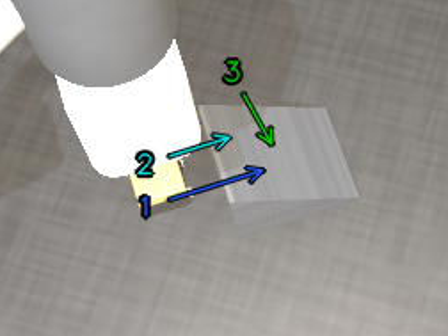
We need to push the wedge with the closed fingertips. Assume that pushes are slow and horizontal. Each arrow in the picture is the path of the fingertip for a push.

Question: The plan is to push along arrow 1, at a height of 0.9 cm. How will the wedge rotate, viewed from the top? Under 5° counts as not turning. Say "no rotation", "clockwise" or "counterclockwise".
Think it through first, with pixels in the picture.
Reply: The push goes from (169, 199) to (262, 170).
In the picture, it goes mostly right.
The center of mass is at (263, 165). Projected to the push's height, it's at (264, 170).
The push's line passes through the center of mass.
Pushing right, through the center of mass, slides it with almost no turn.
Answer: no rotation
